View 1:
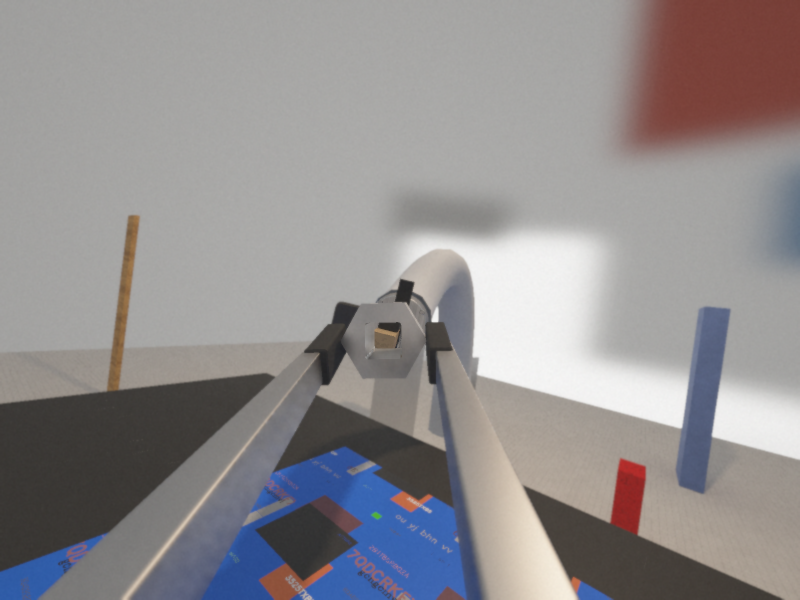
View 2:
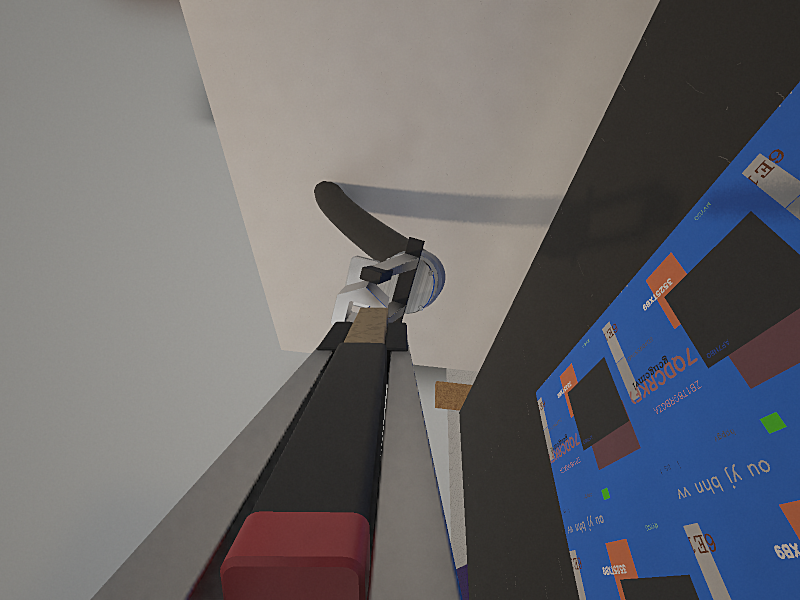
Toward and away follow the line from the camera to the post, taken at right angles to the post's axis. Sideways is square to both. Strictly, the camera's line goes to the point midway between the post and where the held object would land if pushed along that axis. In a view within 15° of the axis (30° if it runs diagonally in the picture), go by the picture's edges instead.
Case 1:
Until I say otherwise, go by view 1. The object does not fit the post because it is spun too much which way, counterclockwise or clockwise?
counterclockwise
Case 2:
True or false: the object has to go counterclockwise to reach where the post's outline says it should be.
False.
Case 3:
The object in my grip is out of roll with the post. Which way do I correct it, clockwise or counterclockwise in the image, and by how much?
Clockwise, by 15°.
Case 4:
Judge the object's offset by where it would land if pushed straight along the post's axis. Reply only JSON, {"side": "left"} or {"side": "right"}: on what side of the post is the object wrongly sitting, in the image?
{"side": "right"}
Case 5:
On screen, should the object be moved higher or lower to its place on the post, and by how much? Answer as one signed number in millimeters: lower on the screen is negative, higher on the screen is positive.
-8.7 mm
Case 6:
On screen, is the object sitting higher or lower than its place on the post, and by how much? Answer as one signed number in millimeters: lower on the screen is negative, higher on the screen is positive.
+8.7 mm
